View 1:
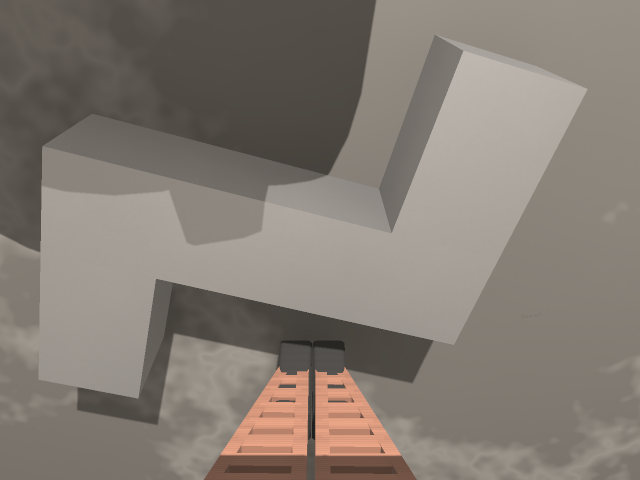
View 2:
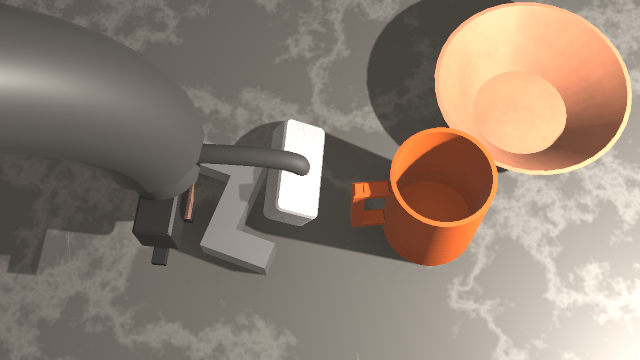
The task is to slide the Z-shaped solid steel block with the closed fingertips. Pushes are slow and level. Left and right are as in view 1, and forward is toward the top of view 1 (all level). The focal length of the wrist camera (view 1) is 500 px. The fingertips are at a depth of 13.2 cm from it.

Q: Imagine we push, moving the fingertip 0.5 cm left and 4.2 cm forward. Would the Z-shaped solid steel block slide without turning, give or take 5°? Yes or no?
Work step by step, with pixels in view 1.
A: The push goes from [312, 353] to [288, 210].
In view 1, it goes mostly up.
The center of mass is at [275, 230]. Projected to the push's height, it's at [276, 220].
The push's line passes right of the center of mass.
Pushing up, right of the center of mass, turns it counterclockwise.
Answer: No

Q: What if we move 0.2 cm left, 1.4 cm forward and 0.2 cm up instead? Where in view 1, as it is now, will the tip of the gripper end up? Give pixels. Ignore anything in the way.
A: [303, 317]
